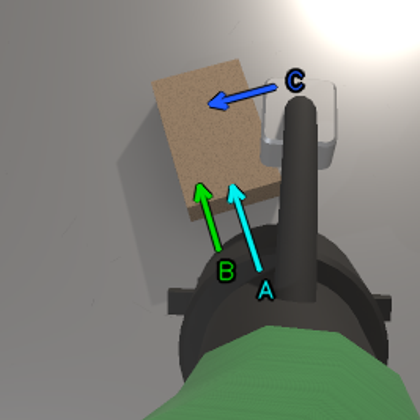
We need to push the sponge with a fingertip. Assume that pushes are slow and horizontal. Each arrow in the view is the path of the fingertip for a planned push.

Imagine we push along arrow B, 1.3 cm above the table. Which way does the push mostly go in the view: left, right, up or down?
up

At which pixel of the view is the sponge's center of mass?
[215, 138]

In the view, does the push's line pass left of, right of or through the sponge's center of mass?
Left of it

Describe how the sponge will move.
It slides, and turns clockwise by about 10° (seen from above).
